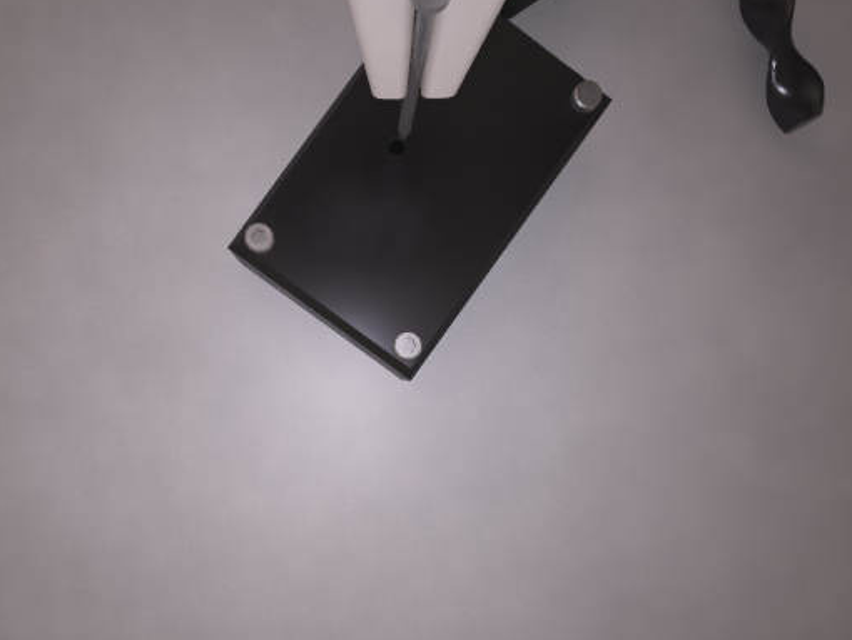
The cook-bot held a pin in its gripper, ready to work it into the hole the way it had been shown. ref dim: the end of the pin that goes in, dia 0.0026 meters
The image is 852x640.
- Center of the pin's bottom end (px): (402, 139)
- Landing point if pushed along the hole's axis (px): (401, 142)

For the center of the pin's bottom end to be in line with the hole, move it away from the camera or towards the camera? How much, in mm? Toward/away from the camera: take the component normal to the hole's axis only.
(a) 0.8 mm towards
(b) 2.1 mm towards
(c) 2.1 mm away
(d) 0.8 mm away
a

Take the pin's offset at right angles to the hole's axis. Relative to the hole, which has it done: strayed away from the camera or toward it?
away

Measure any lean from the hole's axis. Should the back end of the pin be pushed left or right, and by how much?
Right, 2.3°

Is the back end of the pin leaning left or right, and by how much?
Left, 2.3°
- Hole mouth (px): (397, 145)
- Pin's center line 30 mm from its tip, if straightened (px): (431, 28)
